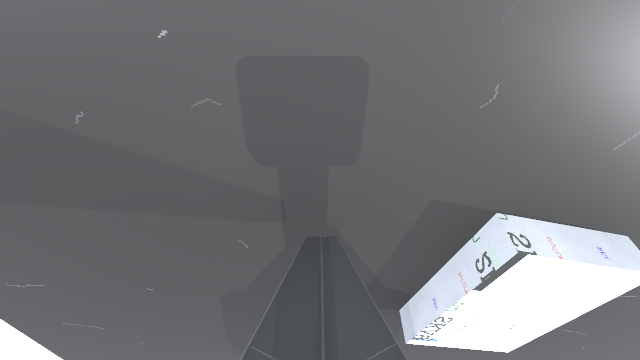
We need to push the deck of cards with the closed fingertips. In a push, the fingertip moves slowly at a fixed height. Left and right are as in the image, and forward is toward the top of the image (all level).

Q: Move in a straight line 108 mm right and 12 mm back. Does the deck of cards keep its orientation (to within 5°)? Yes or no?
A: No
